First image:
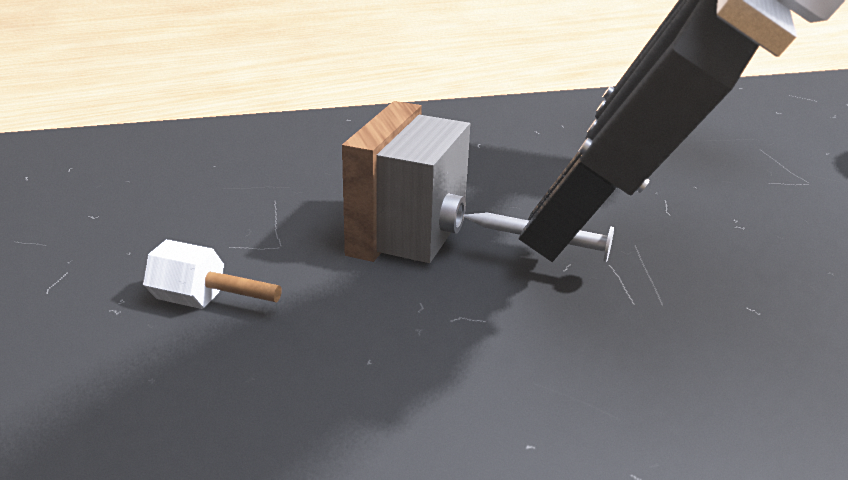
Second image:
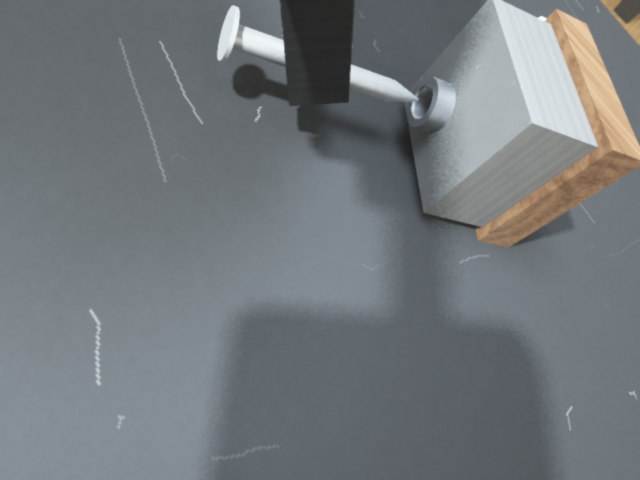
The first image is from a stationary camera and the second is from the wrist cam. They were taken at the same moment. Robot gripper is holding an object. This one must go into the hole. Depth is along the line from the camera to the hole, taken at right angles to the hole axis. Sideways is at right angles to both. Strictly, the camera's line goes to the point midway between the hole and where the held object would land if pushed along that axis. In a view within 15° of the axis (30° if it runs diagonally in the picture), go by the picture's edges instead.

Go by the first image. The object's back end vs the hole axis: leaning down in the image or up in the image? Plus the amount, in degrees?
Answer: up, 0.1°

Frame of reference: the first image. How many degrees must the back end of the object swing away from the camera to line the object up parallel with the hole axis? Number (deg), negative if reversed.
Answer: -0.2

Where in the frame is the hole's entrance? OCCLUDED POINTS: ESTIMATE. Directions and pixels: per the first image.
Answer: (460, 214)

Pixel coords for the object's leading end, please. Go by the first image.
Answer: (463, 215)

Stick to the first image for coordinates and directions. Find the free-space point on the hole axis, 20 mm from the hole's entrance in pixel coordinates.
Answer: (515, 226)

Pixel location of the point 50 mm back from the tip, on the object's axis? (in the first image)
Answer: (608, 244)

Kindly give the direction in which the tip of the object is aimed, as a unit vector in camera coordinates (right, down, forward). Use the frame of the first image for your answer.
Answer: [-0.94, -0.20, 0.28]

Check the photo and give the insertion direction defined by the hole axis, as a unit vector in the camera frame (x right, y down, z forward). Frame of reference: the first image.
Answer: [-0.94, -0.20, 0.28]

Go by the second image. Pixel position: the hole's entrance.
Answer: (421, 101)

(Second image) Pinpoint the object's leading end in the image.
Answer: (417, 99)

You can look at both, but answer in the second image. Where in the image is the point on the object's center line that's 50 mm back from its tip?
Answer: (229, 34)

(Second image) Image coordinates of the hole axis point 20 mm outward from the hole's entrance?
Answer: (354, 78)

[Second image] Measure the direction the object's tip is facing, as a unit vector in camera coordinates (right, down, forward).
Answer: [0.89, 0.17, 0.42]

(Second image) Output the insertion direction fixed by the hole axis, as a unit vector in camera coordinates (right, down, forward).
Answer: [0.89, 0.18, 0.42]

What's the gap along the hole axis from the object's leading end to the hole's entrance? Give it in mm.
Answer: 1.4 mm

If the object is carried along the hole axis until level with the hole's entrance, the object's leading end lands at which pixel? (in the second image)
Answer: (421, 101)

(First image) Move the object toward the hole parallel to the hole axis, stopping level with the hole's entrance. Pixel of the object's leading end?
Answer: (459, 215)
